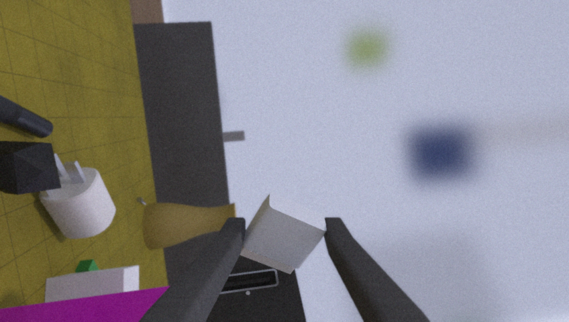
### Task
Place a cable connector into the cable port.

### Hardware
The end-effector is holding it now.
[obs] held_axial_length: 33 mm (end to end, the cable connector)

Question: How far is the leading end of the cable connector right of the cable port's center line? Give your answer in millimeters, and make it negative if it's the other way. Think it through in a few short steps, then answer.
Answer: Leading end at (265, 259), cable port at (247, 281)
Gap along the axis ≈ 9.7 mm
Pushed straight in, it lands at (266, 271)
Its miss has a component of 20.0 px right
Scale that way ≈ 1.96 px/mm
Offset = 20.0 / 1.96 = 10.2 mm
So: 10.2

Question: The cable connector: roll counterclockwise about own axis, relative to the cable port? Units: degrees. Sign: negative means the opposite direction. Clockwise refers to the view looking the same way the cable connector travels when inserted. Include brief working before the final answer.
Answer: Across its leading end, its midline runs from (239, 249) to (290, 268)
Matched to the cable port, that would run from (239, 252) to (289, 265)
So it's rolled about 9° clockwise
So: -9

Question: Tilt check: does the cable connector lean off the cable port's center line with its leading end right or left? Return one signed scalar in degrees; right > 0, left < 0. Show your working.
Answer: Leading end at (265, 259)
30 mm back along its center line: (294, 216)
If it were straight, that would be at (262, 214)
The difference has a component of 32.1 px right
At about 2.15 px/mm, that's 32.1 / 2.15 = 14.9 mm
Its back end leans asin(14.9 / 30) = 30° that way, so its leading end points left
So: -30

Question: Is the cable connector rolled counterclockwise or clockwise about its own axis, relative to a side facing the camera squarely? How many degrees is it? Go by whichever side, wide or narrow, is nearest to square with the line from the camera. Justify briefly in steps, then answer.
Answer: Across its leading end, its midline runs from (239, 249) to (290, 268)
Square to the camera, that would run from (243, 242) to (288, 276)
So it's rolled about 23° counterclockwise
So: Counterclockwise, 23°

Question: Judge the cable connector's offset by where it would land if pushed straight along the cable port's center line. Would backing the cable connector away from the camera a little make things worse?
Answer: Yes
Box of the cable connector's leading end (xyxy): [239, 243, 290, 274]
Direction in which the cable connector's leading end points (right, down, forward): [-0.48, 0.79, 0.38]
